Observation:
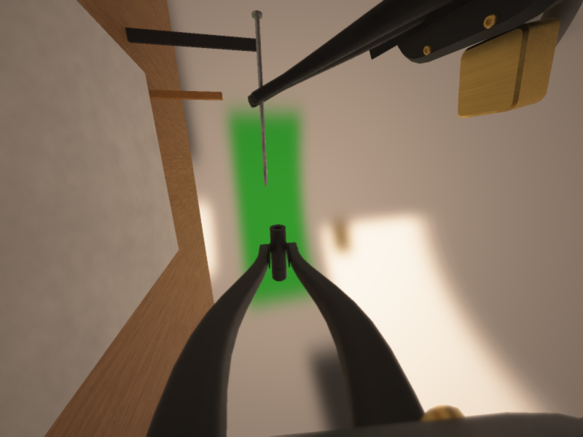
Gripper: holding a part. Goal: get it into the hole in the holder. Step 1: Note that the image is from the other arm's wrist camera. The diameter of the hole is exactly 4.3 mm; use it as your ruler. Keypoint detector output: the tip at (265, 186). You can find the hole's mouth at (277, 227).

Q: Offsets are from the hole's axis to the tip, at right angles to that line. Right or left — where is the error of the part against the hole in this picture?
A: Left
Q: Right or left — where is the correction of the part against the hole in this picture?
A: Right
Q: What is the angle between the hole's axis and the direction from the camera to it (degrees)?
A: 67 deg
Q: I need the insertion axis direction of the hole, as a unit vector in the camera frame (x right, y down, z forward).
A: [0.02, 0.93, 0.37]
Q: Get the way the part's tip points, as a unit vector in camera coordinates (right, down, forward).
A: [0.02, 0.93, 0.38]
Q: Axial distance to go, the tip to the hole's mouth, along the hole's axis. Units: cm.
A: 2.61 cm
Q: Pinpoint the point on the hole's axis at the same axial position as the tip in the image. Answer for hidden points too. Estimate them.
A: (276, 185)
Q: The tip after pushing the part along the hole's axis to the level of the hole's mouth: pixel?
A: (268, 228)
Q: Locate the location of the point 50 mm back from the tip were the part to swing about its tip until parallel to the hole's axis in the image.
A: (260, 83)
